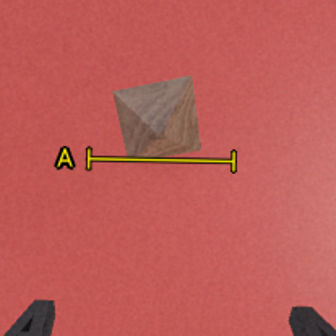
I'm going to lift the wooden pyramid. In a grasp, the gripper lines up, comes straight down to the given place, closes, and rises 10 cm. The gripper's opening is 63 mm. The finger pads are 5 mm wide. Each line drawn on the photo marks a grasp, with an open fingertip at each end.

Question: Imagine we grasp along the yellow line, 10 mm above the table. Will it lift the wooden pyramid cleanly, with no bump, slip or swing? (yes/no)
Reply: no
